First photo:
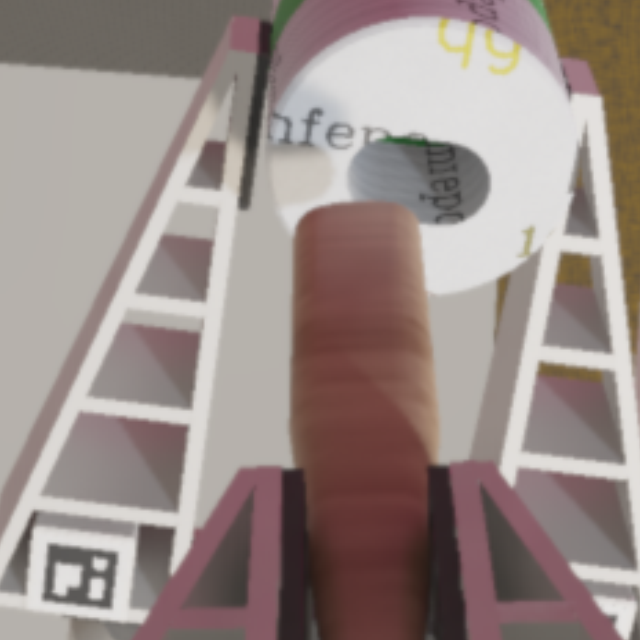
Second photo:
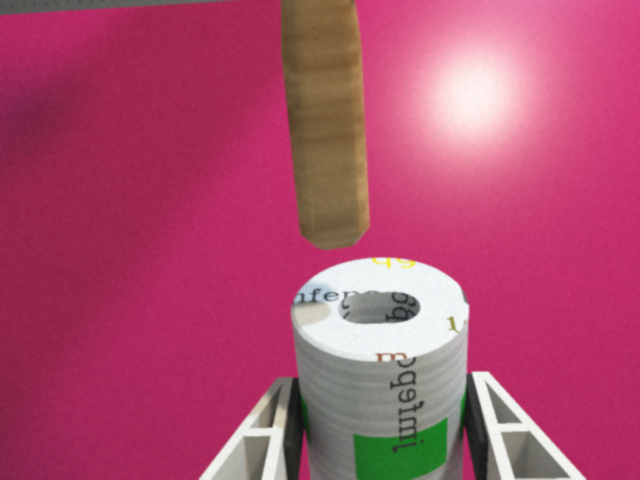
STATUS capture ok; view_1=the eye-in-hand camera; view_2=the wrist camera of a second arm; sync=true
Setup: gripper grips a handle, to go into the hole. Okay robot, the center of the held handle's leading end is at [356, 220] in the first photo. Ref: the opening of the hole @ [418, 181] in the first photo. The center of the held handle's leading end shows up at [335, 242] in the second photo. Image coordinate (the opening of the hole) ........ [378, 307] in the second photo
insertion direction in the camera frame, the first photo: [0.05, -0.45, 0.89]
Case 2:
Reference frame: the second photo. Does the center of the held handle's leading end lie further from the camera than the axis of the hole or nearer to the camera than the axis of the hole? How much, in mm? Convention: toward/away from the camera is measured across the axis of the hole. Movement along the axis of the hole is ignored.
2.7 mm further
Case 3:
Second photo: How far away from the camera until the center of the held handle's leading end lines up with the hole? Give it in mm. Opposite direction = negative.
-2.7
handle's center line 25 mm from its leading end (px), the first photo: [360, 325]
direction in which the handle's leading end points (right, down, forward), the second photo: [0.08, 0.87, 0.48]
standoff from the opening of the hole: 17.4 mm
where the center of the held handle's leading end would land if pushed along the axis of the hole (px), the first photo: [353, 157]
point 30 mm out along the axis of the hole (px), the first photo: [430, 296]
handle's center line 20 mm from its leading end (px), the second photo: [330, 164]
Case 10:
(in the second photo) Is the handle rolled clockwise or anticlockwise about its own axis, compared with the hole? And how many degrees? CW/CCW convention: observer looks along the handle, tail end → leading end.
11° anticlockwise
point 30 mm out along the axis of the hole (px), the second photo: [374, 197]
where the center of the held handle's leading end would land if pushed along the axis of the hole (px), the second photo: [340, 303]
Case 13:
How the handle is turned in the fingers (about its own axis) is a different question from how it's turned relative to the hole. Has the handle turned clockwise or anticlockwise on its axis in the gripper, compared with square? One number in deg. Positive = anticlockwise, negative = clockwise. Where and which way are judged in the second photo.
+1
